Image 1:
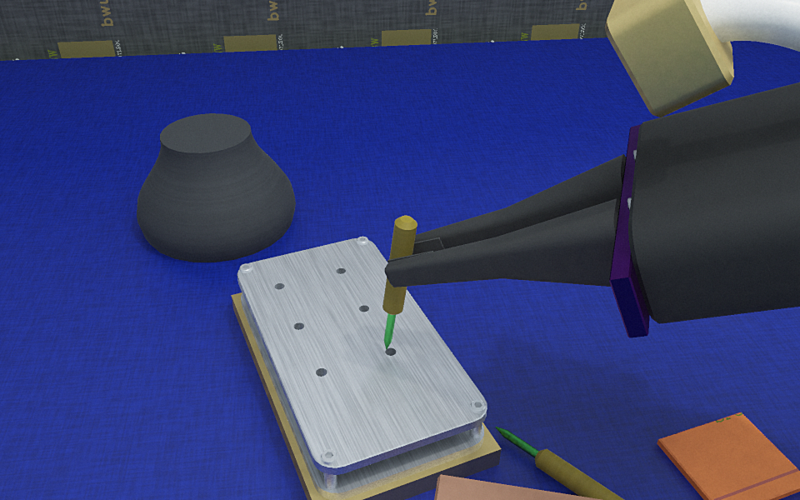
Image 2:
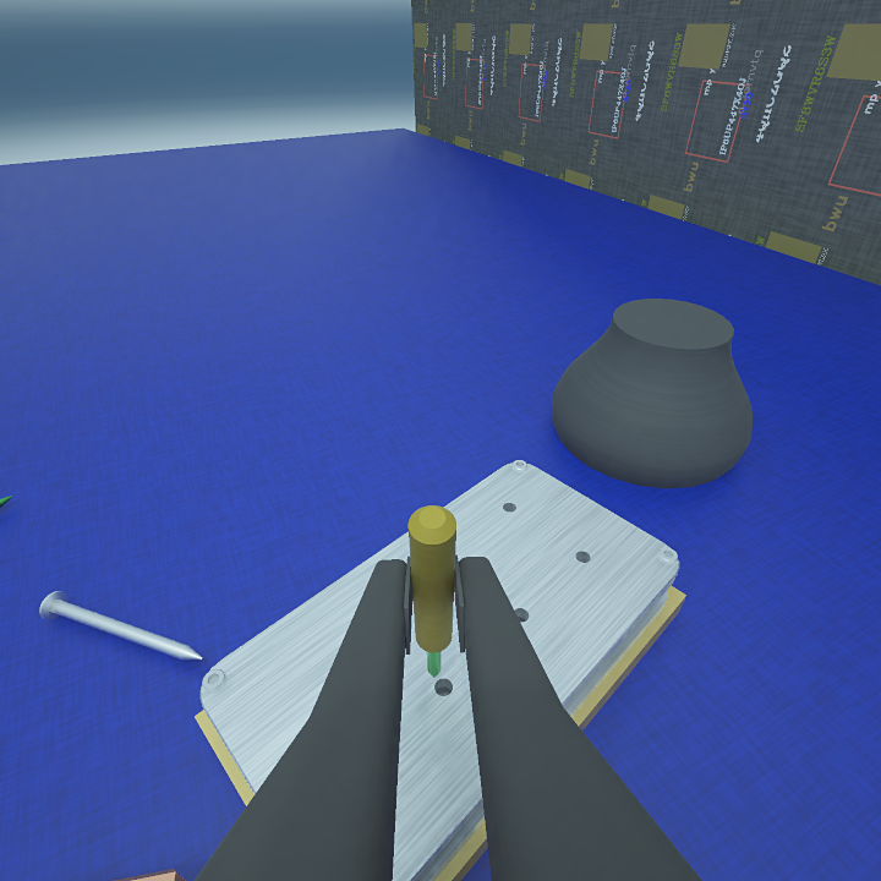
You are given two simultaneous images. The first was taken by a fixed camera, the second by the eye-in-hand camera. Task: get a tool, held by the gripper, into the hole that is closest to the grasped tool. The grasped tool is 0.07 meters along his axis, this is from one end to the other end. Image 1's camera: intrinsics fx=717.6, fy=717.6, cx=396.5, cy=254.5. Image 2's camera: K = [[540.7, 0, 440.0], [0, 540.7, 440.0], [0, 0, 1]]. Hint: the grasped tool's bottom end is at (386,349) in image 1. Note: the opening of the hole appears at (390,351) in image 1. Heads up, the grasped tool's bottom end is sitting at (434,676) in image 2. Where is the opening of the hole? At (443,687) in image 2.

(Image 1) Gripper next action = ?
Swing the tool's upper end 6° left, pivoting on its tip. Shift the tool 1.9 mm right and 2.0 mm farther from the camera. Then slide it straight in.
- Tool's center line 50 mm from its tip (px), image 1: (400,260)
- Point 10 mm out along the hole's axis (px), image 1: (390,335)
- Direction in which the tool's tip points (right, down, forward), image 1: [-0.12, 0.79, 0.60]
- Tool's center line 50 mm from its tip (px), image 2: (433,577)
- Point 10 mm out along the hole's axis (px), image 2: (443,667)
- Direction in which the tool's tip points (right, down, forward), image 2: [0.00, 0.71, 0.70]
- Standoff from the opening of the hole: 3.5 mm
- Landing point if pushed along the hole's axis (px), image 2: (434,683)
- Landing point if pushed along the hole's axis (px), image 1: (386,354)

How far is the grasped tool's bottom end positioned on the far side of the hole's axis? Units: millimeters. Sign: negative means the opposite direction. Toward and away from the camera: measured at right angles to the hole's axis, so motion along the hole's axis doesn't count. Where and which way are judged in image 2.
+1.2

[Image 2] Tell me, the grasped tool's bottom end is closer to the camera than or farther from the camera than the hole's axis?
Farther
